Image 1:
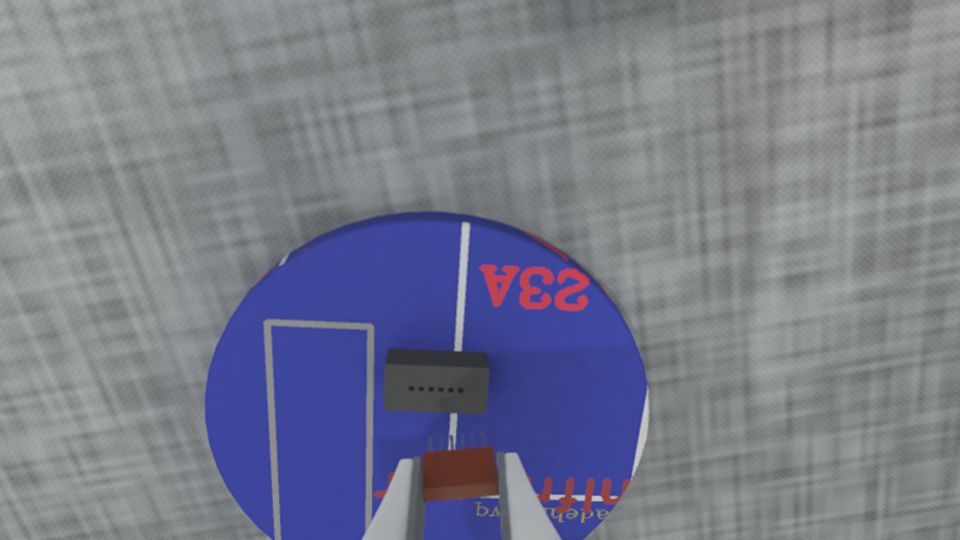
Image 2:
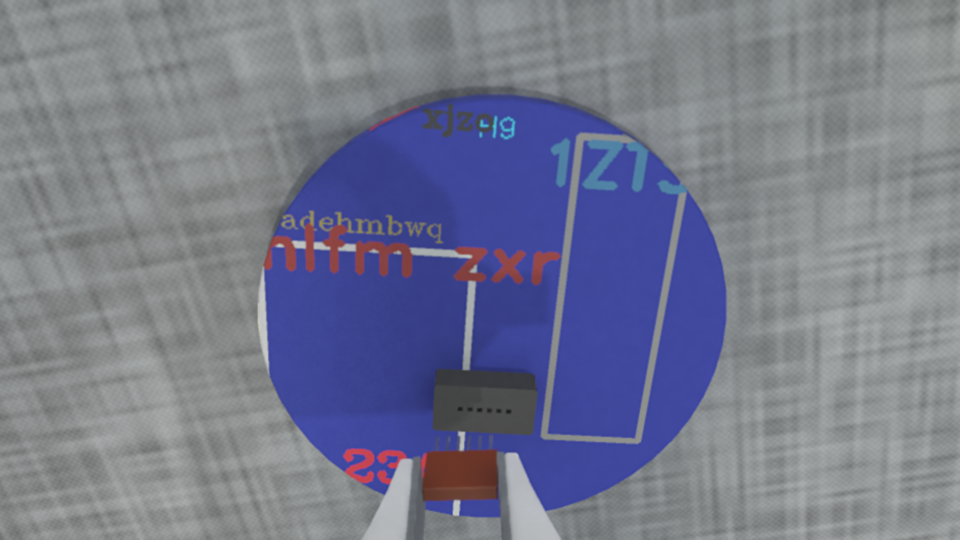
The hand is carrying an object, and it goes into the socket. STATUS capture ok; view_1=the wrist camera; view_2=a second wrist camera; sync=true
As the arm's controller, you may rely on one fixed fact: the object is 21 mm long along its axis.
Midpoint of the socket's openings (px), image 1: (436, 389)
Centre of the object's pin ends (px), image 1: (456, 435)
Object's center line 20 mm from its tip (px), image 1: (461, 491)
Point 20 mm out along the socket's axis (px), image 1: (434, 436)
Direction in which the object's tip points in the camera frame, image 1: [-0.07, -0.39, 0.92]
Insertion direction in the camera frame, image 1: [-0.04, -0.39, 0.92]
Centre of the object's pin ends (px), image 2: (464, 437)
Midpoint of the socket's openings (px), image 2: (484, 410)
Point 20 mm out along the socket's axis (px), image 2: (485, 458)
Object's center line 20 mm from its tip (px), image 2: (460, 492)
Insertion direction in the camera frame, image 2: [-0.01, -0.39, 0.92]
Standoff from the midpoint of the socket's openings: 16 mm
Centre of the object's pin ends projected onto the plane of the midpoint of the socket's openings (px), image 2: (464, 400)
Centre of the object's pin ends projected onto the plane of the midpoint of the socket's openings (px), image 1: (456, 399)
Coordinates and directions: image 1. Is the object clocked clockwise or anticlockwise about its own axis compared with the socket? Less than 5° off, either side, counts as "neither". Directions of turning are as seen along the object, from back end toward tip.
Anticlockwise
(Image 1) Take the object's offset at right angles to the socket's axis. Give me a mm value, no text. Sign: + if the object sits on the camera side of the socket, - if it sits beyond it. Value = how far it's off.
-3
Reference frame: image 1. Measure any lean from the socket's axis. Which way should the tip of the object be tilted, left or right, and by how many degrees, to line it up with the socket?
Right, 2 degrees
